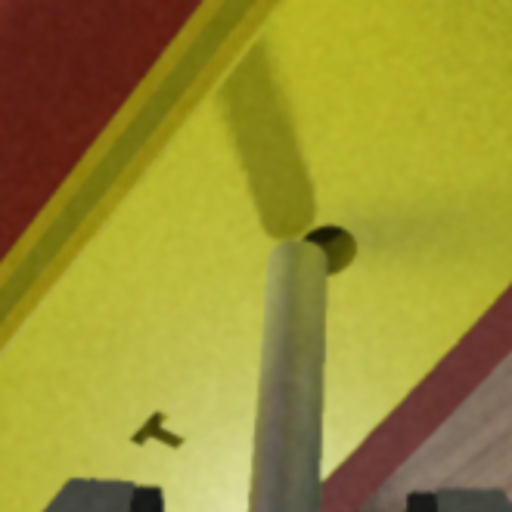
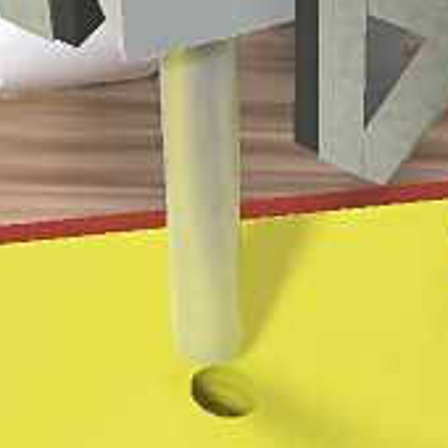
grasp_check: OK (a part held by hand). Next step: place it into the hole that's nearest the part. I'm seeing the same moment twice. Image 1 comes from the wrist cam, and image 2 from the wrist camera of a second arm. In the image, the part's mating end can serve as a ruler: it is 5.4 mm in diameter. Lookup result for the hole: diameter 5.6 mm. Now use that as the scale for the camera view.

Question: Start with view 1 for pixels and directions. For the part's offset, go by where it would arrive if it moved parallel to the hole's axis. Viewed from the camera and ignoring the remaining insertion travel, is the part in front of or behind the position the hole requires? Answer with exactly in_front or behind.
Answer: in_front
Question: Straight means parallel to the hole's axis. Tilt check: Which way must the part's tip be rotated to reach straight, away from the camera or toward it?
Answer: The tip must be rotated 7° away from the camera.
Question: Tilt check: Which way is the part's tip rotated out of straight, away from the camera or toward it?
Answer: The tip is rotated 7° toward the camera.
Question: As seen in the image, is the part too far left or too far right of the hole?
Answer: Too far left
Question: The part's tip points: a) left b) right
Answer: b
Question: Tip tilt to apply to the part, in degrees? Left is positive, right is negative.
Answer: +11°
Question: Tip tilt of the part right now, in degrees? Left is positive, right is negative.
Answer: -11°
